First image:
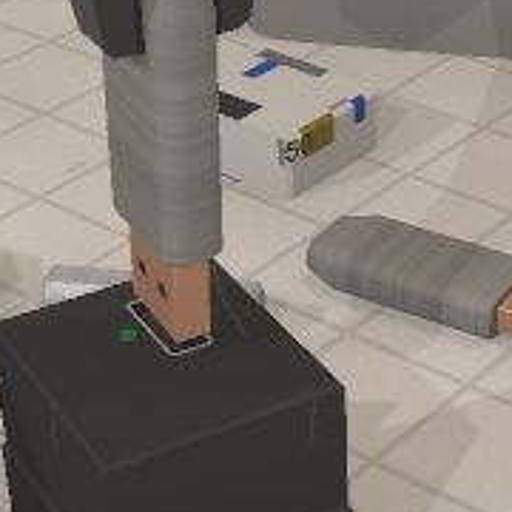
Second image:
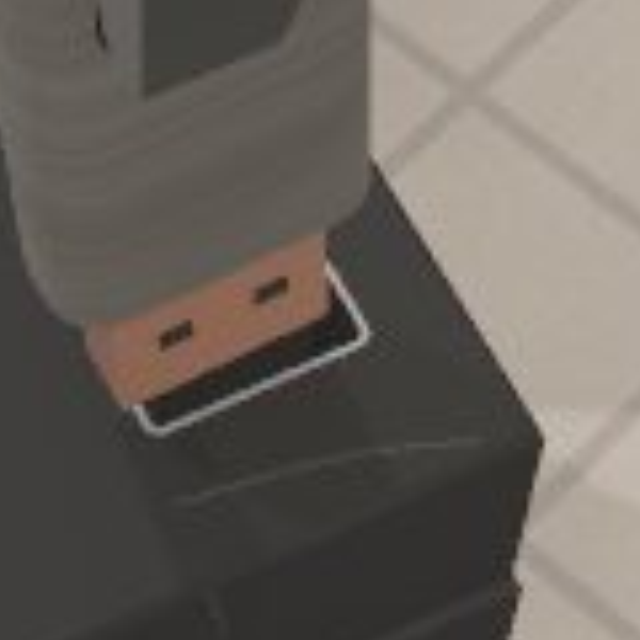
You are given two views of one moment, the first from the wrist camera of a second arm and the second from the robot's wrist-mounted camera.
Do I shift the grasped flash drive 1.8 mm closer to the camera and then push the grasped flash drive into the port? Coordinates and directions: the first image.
Not yet. That move goes the wrong way. Tilt the grasped flash drive's tail end 4° farther from the camera, pivoting on its leading end. Move the grasped flash drive 1.8 mm farther from the camera. Then slide it straight in.
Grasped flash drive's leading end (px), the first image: (171, 311)
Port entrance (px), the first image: (168, 323)
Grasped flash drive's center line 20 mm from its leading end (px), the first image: (164, 168)
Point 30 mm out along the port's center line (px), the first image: (149, 98)
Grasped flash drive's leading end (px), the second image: (207, 330)
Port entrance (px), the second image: (238, 346)
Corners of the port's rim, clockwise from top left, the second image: (112, 356), (321, 264), (365, 337), (154, 430)
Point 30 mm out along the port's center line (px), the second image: (259, 21)
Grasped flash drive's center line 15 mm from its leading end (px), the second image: (194, 186)
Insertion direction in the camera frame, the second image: [0.00, 0.41, 0.91]
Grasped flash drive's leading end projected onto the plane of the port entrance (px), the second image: (205, 355)
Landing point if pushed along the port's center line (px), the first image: (173, 331)

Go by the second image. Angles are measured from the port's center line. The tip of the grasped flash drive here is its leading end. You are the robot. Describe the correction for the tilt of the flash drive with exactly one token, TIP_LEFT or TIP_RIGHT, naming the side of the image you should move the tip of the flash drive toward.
TIP_LEFT

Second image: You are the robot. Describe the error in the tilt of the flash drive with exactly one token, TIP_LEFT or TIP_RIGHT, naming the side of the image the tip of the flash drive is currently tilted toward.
TIP_RIGHT
